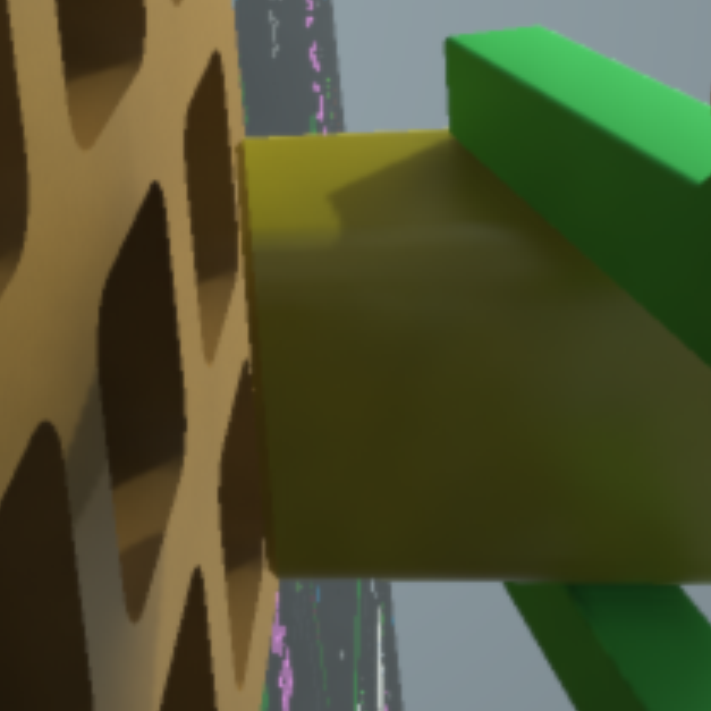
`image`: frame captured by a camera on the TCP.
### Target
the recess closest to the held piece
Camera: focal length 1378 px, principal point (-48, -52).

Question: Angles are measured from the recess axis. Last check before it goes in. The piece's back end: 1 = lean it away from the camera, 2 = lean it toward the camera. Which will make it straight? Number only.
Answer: 2
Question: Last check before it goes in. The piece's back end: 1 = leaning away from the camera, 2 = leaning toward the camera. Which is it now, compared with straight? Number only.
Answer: 1
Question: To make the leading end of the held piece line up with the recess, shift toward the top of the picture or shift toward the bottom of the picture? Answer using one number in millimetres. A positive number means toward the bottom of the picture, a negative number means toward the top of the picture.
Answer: +4.4
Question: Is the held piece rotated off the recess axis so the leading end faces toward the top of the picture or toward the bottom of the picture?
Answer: Down
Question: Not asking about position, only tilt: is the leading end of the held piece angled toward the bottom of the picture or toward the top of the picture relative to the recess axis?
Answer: Down
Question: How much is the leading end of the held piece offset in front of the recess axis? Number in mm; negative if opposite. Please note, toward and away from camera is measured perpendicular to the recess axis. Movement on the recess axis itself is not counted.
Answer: +3.2
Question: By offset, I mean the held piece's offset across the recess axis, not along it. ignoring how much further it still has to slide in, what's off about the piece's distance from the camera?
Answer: it's too close
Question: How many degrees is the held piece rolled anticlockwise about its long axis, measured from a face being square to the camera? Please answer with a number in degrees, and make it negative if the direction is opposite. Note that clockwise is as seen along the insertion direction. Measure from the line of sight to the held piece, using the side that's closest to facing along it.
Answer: +28
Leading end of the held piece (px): (249, 342)
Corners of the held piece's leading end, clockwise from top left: (234, 133), (255, 405), (268, 592), (242, 259)
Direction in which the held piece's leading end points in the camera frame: [-0.98, 0.08, 0.19]
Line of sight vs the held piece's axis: 90 degrees
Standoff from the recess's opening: 10.1 mm
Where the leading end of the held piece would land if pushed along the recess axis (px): (140, 337)
